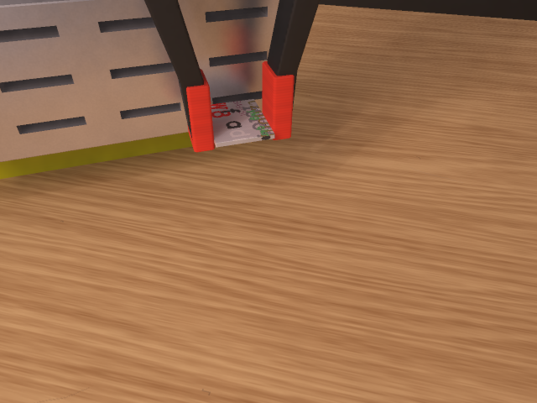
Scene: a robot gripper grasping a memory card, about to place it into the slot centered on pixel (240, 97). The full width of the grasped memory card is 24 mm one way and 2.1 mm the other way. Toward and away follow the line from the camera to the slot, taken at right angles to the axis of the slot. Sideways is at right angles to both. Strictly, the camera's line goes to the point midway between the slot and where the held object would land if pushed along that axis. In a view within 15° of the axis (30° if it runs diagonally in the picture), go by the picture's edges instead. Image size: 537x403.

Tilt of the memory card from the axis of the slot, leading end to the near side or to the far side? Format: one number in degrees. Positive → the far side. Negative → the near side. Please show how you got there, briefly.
Leading end at [228, 104]
30 mm back along its center line: [244, 138]
If it were straight, that would be at [247, 138]
The difference has a component of 1.0 px to the near side
At about 2.08 px/mm, that's 1.0 / 2.08 = 0.5 mm
Its rear end leans asin(0.5 / 30) = 1° that way, so its leading end points to the far side
Answer: 1

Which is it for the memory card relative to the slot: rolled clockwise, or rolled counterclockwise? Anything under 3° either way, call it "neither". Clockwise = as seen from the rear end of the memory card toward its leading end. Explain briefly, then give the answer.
Across its leading end, its midline runs from [201, 107] to [254, 100]
Matched to the slot, that would run from [201, 107] to [254, 100]
So it's rolled about 0°
Answer: neither

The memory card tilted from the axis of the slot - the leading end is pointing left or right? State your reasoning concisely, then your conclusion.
Leading end at [228, 104]
30 mm back along its center line: [244, 138]
If it were straight, that would be at [247, 138]
The difference has a component of 2.3 px left
At about 2.5 px/mm, that's 2.3 / 2.5 = 0.9 mm
Its rear end leans asin(0.9 / 30) = 2° that way, so its leading end points right
Answer: right

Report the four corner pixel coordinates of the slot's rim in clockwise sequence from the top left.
[212, 97], [267, 90], [266, 97], [212, 105]

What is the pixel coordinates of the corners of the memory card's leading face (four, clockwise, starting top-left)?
[201, 105], [253, 98], [254, 102], [202, 109]

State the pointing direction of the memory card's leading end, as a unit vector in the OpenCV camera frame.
[-0.29, -0.63, 0.72]

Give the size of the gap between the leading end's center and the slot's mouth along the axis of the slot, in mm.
2.8 mm

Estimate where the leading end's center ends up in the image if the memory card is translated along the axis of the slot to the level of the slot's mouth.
[226, 101]

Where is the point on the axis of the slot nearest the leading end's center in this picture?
[241, 100]
